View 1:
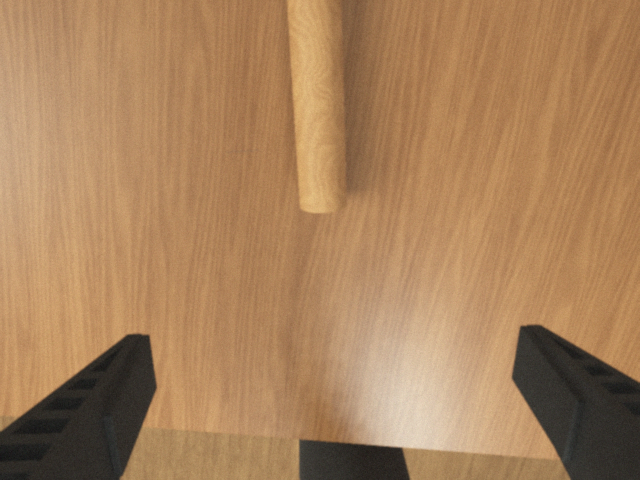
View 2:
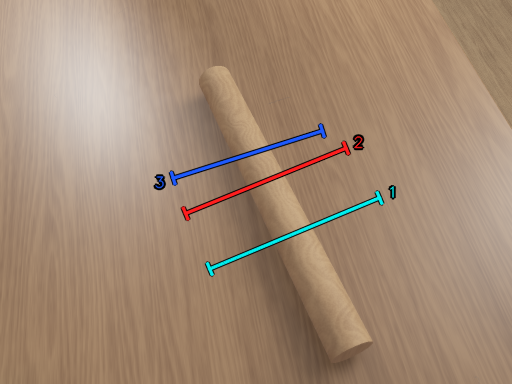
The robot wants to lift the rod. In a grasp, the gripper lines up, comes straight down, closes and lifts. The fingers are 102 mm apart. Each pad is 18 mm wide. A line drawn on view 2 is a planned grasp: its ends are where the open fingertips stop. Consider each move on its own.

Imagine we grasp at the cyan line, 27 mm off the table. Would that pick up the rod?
No

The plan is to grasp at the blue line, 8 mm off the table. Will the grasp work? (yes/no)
yes

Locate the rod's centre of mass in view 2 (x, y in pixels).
(271, 192)
